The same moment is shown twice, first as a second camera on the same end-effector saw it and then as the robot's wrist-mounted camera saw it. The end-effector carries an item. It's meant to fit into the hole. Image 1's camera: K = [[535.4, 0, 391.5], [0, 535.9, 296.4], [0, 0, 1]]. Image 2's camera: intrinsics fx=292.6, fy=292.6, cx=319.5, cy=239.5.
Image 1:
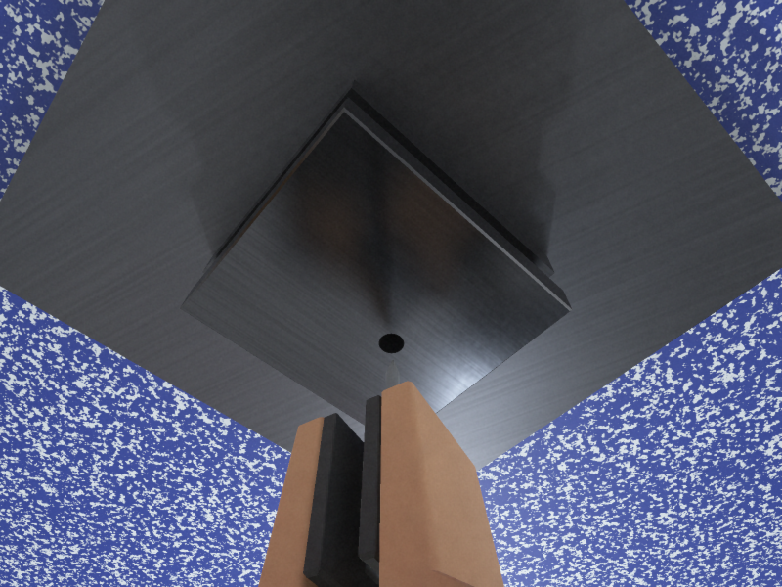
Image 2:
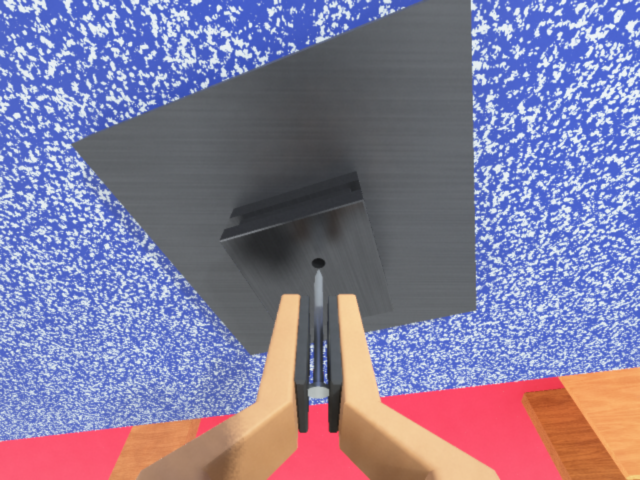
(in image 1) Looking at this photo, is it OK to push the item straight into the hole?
Yes. It's lined up and straight, so guide it straight in.
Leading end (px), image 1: (392, 360)
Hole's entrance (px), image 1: (391, 343)
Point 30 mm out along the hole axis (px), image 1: (387, 474)
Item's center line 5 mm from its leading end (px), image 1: (392, 379)
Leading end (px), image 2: (318, 269)
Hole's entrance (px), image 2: (318, 263)
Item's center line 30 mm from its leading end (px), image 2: (318, 352)
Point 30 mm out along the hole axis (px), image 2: (318, 340)
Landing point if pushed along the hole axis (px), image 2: (318, 261)
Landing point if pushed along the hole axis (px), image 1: (393, 346)
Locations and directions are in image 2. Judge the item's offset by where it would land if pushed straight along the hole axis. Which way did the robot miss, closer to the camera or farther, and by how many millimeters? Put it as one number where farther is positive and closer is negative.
-0.8 mm
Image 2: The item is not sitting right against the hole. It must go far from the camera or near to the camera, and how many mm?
Far from the camera, by 0.8 mm.
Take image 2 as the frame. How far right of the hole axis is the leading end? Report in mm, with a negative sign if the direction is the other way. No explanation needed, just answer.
0.1
